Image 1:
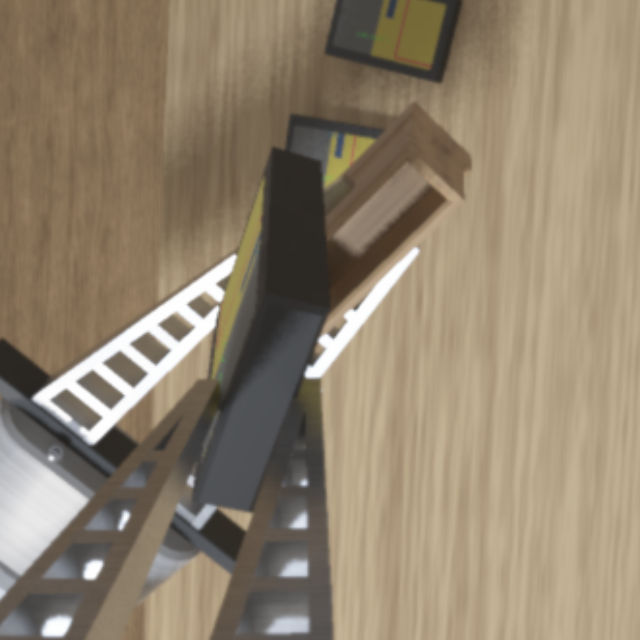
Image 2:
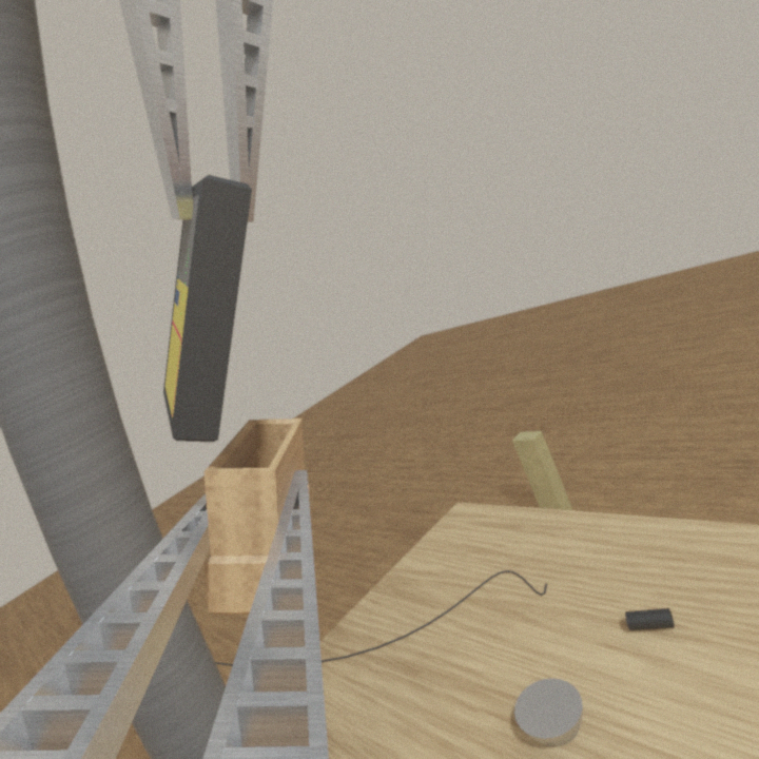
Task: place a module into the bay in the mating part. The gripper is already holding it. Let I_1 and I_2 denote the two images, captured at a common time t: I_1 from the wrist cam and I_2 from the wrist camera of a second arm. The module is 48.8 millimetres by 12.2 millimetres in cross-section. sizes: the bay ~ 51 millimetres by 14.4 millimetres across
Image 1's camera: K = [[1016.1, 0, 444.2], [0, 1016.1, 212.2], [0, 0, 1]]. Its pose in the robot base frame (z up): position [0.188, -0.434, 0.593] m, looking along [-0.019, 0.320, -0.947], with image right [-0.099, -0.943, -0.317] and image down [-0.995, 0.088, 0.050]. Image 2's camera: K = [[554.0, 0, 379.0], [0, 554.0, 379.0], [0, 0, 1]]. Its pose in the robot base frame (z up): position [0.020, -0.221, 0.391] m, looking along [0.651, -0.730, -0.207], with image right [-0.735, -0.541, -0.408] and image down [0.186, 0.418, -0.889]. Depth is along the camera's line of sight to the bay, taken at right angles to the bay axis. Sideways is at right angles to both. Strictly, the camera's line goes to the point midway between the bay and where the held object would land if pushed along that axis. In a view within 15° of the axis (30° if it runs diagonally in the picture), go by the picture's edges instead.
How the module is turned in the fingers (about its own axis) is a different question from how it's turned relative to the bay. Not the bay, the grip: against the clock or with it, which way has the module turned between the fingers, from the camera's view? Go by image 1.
with

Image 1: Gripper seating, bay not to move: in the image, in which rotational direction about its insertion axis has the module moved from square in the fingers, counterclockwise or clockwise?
Clockwise

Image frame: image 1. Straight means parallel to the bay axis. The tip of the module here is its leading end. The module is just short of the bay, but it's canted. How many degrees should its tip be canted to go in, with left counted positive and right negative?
-11°

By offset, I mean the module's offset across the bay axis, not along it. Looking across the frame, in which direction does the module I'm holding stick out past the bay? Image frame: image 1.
To the left.

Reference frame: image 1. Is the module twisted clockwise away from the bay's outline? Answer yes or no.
No

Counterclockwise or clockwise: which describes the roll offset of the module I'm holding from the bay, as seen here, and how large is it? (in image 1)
Counterclockwise, 24°.

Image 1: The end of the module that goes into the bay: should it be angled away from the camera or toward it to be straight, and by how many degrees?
Away from the camera, 4°

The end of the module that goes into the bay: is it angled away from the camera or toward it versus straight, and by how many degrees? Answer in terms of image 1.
Toward the camera, 4°
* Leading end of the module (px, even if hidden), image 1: [267, 238]
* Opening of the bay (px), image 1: [359, 248]
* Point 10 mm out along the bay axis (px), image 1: [355, 262]
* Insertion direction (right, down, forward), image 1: [0.01, -0.32, 0.95]
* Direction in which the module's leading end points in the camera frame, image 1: [-0.13, -0.43, 0.89]
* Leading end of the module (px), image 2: [187, 417]
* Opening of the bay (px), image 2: [260, 441]
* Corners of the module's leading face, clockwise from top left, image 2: [166, 396], [195, 398], [212, 442], [176, 441]
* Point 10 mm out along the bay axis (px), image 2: [258, 412]
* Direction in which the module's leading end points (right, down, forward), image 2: [-0.18, 0.97, 0.18]
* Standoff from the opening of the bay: 11.4 mm
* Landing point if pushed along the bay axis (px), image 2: [190, 451]
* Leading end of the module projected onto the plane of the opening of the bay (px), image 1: [275, 223]

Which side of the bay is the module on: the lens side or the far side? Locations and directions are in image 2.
the lens side

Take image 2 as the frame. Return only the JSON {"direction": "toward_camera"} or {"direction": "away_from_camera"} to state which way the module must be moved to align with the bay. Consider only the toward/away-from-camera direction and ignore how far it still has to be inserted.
{"direction": "away_from_camera"}
